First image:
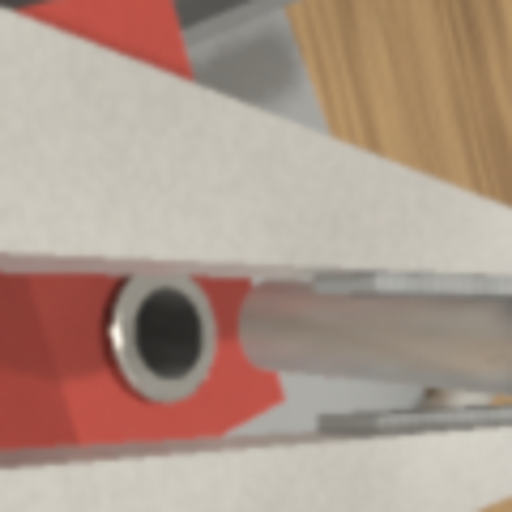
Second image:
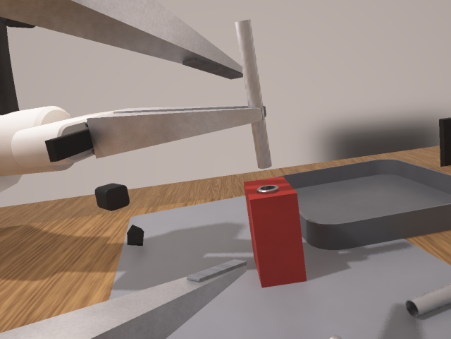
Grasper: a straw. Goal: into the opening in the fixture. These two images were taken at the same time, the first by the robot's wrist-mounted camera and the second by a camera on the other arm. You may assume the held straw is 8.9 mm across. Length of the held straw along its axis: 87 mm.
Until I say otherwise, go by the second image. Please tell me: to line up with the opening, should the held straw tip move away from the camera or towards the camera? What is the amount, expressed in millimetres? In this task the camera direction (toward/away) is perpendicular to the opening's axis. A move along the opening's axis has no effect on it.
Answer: 0.0 mm
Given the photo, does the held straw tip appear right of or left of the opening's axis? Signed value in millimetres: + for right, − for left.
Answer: -0.1
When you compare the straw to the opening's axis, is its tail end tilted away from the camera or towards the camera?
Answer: Towards
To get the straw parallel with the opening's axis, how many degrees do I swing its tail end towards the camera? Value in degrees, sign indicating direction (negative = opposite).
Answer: -7
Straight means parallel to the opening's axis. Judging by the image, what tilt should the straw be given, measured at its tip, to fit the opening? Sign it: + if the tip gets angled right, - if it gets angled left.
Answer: -2°
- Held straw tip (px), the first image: (270, 324)
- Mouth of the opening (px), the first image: (169, 333)
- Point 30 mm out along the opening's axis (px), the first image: (396, 313)
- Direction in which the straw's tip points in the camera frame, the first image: [-0.81, -0.07, 0.59]
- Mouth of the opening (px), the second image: (267, 187)
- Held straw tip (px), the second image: (264, 166)
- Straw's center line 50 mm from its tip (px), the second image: (252, 87)
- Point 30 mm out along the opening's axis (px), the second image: (261, 141)
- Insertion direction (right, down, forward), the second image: [0.14, 0.97, 0.20]
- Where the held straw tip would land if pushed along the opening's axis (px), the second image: (267, 187)
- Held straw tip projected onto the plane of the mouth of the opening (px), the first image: (168, 333)
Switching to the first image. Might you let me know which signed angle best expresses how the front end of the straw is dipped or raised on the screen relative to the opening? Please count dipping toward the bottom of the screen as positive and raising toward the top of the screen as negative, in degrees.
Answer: -7°
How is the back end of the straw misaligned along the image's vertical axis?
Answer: Tilted down
